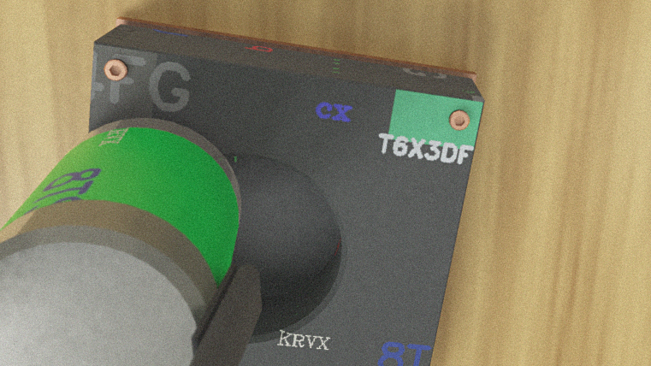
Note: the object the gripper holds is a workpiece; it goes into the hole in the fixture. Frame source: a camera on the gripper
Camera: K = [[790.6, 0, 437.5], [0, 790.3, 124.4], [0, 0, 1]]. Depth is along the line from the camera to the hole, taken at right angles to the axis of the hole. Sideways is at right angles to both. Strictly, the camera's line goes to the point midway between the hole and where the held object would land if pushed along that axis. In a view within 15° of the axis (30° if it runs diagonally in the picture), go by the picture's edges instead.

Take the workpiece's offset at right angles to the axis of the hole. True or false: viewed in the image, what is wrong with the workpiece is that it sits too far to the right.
False

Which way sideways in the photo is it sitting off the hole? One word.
left

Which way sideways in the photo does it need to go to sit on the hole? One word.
right

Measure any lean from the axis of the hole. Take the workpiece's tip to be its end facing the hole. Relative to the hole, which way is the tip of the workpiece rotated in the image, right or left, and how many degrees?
Left, 2 degrees

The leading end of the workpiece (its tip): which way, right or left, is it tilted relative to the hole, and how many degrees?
Left, 2°

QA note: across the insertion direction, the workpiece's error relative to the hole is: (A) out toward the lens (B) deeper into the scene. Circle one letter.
A

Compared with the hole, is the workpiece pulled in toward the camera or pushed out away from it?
Pulled in
